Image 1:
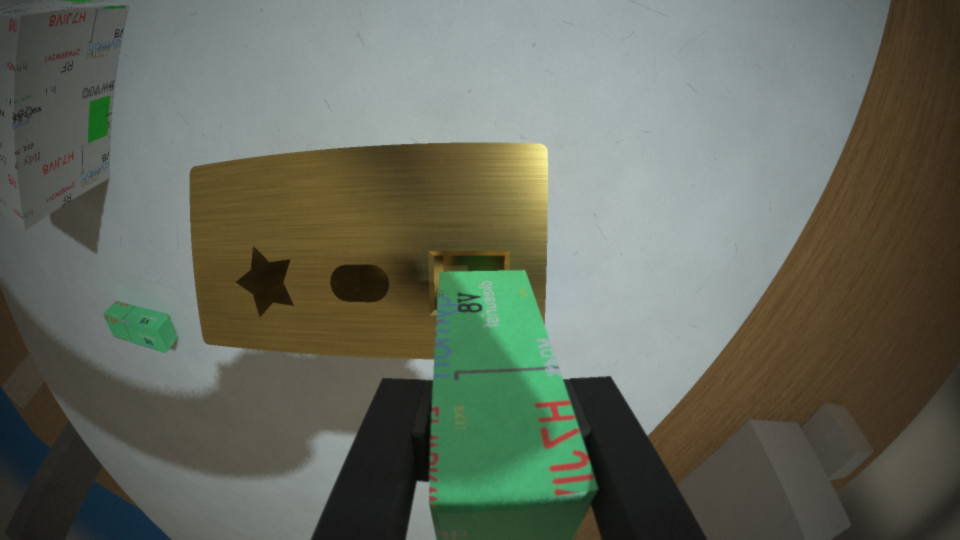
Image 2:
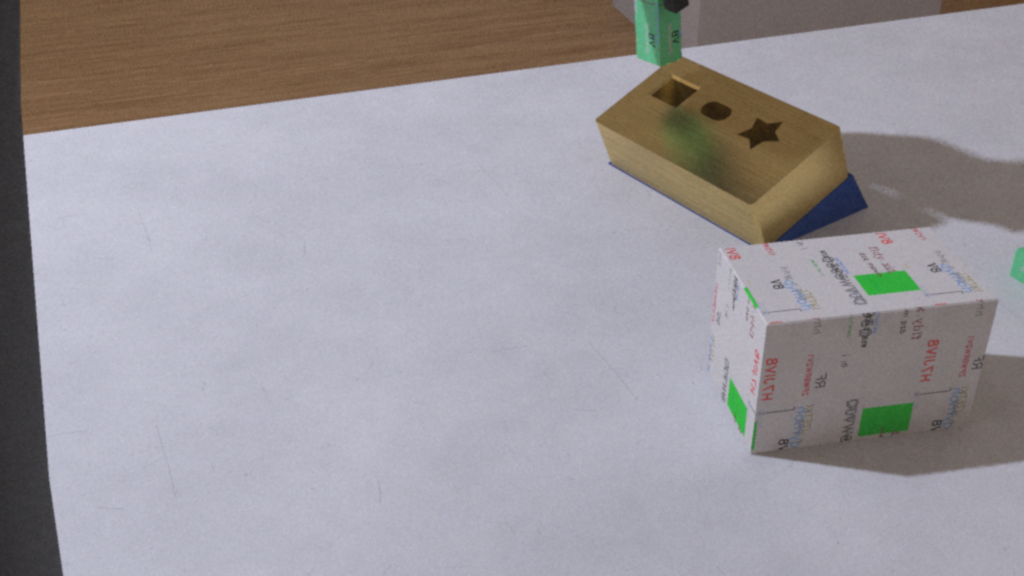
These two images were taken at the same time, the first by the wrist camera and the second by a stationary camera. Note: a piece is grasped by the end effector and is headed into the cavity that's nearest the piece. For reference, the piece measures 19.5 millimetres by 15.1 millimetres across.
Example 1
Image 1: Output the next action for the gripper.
Swing the piece's tail end 4° to the left and 19° toward the top of the picture, pivoting on its leading end. Move the piece 3.6 mm to the left and 0.8 mm toward the bottom of the picture. Then slide it straight in.
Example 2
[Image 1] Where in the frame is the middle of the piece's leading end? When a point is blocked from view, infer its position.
(481, 297)
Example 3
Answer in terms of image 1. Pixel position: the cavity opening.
(469, 283)
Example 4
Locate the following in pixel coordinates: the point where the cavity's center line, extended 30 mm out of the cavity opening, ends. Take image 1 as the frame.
(465, 309)
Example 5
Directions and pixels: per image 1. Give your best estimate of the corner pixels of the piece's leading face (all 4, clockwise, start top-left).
(443, 273), (520, 271), (516, 319), (445, 321)
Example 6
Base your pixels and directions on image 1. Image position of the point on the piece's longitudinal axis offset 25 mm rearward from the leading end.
(490, 368)
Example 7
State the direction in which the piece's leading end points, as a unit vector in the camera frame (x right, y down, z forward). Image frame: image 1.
[-0.06, -0.46, 0.89]
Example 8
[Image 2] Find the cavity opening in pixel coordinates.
(673, 90)
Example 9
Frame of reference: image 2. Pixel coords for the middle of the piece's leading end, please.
(659, 59)
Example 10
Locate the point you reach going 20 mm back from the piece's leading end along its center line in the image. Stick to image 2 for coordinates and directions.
(658, 23)
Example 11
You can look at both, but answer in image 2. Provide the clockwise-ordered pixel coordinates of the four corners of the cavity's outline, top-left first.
(650, 93), (671, 76), (697, 88), (675, 105)
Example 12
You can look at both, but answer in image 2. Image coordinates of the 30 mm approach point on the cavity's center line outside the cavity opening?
(661, 47)
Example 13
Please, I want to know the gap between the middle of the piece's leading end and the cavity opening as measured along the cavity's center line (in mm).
21.4
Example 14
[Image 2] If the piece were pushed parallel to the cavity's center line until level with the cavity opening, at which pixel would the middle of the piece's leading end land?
(668, 89)
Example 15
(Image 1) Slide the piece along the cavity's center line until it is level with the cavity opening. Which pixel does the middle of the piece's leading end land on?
(481, 281)
